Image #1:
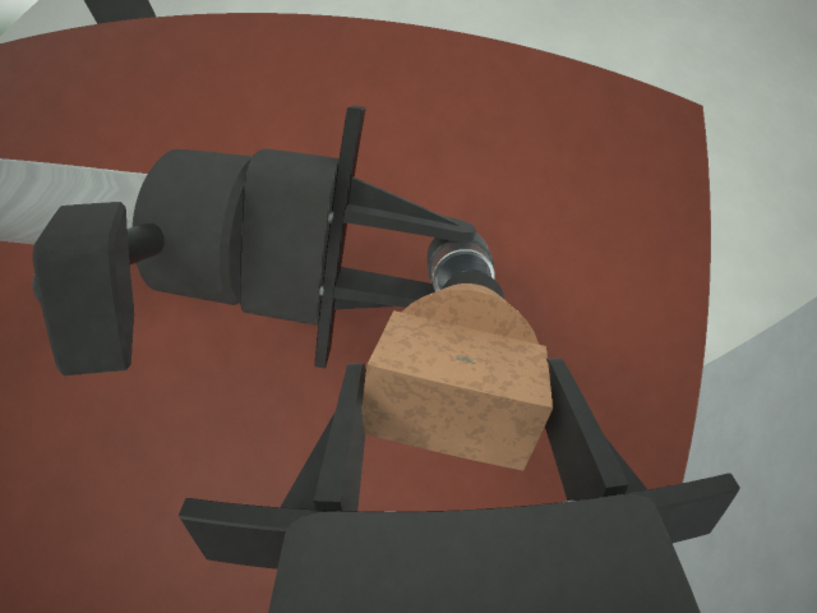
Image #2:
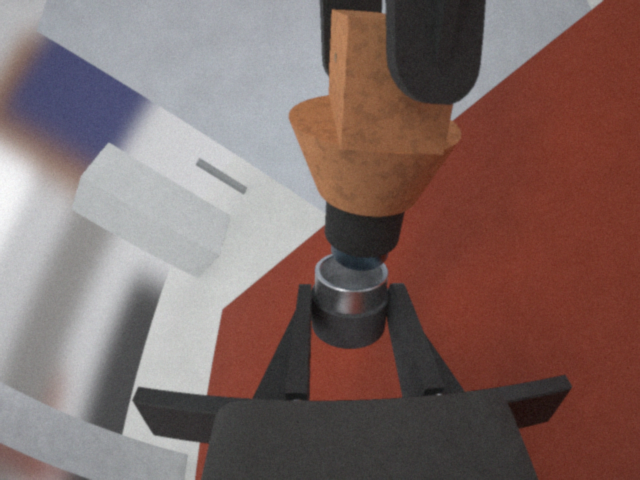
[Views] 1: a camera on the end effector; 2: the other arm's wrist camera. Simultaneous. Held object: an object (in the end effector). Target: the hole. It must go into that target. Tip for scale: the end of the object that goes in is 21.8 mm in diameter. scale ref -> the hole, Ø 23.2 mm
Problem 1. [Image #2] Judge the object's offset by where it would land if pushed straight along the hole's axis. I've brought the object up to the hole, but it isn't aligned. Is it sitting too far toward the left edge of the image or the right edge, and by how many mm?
The right edge, 2.4 mm

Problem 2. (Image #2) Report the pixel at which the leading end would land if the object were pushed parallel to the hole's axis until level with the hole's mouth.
[358, 262]

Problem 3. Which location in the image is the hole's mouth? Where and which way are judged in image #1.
[463, 279]

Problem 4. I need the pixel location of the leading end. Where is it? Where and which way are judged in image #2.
[359, 252]

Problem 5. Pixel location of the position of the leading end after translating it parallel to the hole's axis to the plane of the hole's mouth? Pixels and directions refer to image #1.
[472, 287]

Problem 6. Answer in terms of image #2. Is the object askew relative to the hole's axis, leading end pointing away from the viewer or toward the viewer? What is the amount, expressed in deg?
Away, 11°

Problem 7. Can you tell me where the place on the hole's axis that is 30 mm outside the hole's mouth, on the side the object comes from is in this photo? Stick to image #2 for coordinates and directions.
[355, 193]

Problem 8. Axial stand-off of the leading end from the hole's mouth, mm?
4.8 mm

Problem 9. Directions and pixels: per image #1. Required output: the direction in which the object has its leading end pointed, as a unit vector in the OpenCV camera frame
[0.20, -0.45, 0.87]

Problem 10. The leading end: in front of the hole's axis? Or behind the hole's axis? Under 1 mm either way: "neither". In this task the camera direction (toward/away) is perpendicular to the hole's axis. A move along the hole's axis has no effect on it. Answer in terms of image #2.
Behind

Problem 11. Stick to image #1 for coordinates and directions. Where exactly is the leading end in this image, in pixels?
[473, 292]

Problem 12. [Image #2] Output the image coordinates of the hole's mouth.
[351, 269]

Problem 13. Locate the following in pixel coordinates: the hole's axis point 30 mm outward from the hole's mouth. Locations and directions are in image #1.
[472, 312]

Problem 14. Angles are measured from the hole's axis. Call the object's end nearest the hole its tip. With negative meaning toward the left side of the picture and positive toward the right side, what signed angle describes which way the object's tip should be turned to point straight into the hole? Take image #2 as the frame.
+3°

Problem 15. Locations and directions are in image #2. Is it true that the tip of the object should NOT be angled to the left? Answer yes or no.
yes

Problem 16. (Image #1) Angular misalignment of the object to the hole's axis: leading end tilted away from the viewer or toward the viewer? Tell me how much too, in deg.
Away, 4°

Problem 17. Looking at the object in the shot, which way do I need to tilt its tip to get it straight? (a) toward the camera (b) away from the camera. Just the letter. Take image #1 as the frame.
a
